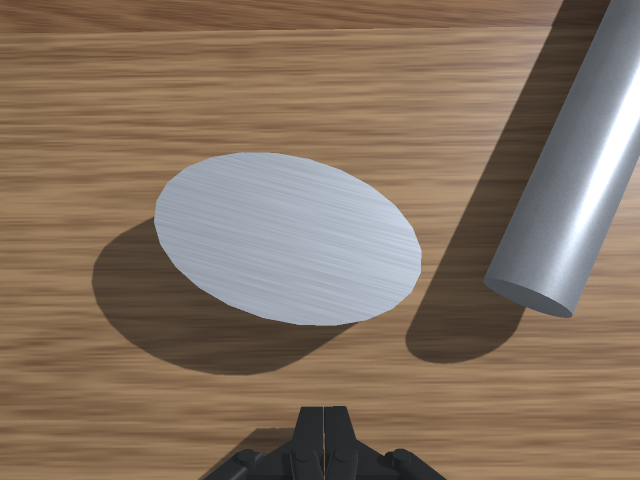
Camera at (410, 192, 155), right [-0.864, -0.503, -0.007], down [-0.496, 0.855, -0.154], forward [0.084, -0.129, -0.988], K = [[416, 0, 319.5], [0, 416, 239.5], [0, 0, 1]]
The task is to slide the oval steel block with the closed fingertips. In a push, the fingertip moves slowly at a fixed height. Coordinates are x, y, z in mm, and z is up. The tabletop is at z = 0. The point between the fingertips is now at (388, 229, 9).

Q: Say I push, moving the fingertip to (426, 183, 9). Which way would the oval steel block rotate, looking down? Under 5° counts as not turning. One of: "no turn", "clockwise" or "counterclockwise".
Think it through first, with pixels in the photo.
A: The push goes from (323, 437) to (293, 259).
In the photo, it goes mostly up.
The center of mass is at (289, 241).
The push's line passes through the center of mass.
Pushing up, through the center of mass, slides it with almost no turn.
Answer: no turn

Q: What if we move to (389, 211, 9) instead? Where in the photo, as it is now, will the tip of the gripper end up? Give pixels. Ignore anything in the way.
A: (348, 386)

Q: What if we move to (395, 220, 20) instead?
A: (318, 408)

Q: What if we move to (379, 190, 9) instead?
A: (402, 344)
